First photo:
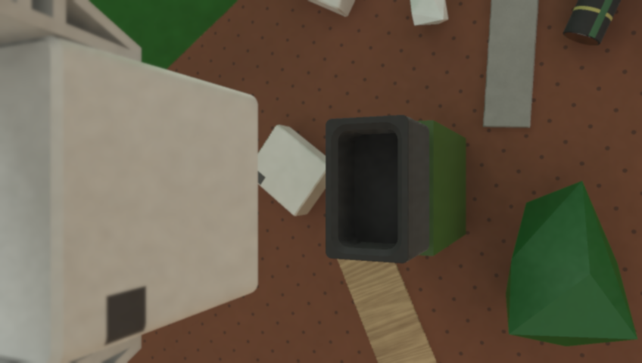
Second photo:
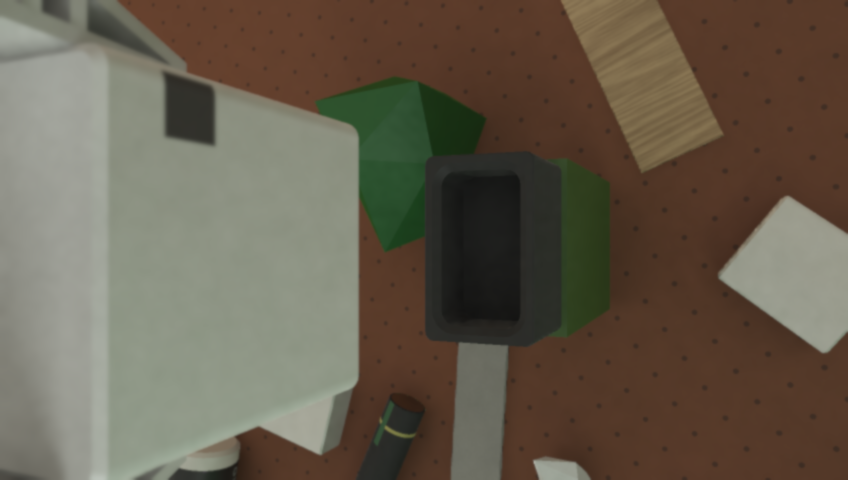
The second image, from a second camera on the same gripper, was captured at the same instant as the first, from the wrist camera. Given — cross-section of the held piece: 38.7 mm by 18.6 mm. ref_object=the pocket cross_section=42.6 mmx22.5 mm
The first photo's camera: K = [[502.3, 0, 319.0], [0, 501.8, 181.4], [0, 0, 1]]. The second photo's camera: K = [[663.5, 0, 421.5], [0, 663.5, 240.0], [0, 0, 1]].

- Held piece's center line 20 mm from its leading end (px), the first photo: (149, 196)
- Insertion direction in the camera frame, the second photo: [0.40, 0.00, 0.92]
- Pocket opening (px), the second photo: (477, 248)
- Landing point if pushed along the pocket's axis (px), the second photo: (484, 249)
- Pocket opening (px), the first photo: (365, 188)
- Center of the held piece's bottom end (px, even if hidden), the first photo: (220, 193)
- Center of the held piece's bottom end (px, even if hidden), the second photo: (307, 256)
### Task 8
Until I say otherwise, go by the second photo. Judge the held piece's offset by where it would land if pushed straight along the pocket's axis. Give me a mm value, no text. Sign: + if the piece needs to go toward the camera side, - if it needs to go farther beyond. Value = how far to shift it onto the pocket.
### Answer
-2
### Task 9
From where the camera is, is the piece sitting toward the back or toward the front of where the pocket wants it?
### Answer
front
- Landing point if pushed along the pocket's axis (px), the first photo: (360, 188)
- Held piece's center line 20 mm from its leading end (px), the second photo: (216, 259)
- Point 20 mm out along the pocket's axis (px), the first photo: (344, 189)
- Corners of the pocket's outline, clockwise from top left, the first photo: (335, 130), (396, 127), (396, 251), (335, 247)
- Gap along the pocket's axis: 84 mm
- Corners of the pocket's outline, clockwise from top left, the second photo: (438, 171), (518, 167), (518, 330), (438, 326)
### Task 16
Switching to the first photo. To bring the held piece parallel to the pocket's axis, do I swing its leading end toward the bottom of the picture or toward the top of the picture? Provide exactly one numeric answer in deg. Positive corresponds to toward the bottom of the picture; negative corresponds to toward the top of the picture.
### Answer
0
